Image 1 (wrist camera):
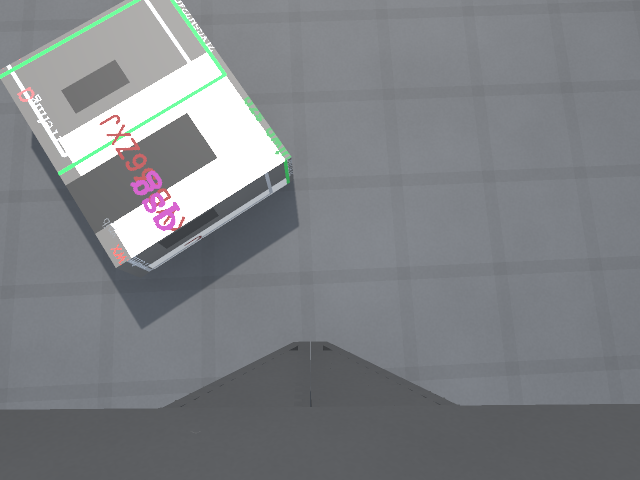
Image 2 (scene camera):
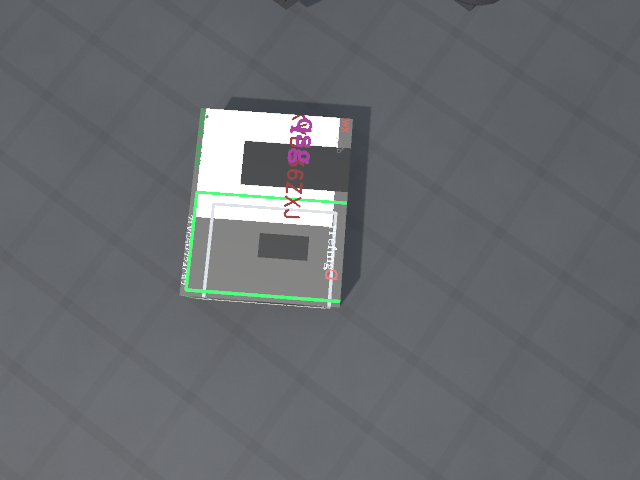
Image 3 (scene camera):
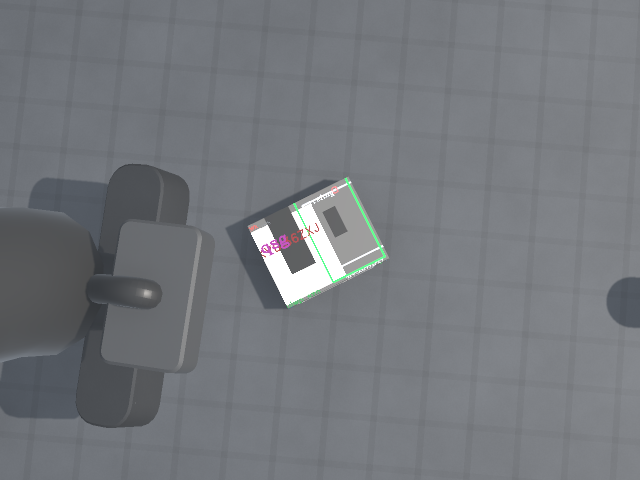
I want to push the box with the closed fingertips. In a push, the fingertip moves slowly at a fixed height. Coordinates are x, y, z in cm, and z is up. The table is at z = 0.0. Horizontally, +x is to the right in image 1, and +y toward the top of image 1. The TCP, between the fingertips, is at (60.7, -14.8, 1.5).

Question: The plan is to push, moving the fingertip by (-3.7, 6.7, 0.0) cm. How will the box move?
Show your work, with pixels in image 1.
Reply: The push goes from (310, 368) to (187, 135).
In image 1, it goes mostly up.
The center of mass is at (152, 128). Projected to the push's height, it's at (148, 122).
The push's line passes right of the center of mass.
Pushing up, right of the center of mass, turns it counterclockwise.
Answer: It slides, and turns counterclockwise by about 10° (seen from above).
